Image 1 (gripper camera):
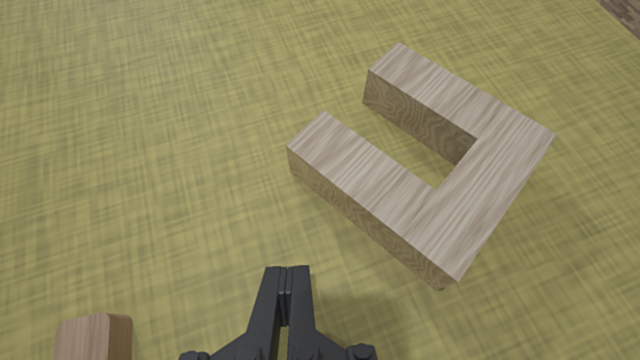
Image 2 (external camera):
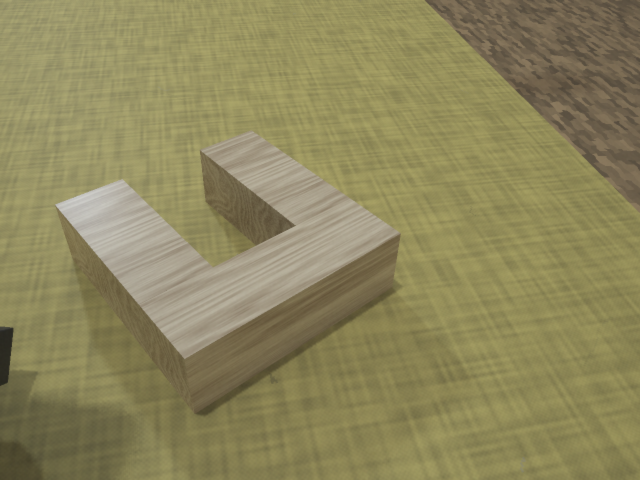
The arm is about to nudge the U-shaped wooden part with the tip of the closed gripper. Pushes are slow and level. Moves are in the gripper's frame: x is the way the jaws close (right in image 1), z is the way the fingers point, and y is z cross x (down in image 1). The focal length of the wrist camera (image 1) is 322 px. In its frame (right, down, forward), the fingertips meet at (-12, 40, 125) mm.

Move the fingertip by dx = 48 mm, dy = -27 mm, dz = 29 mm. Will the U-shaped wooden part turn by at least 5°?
No
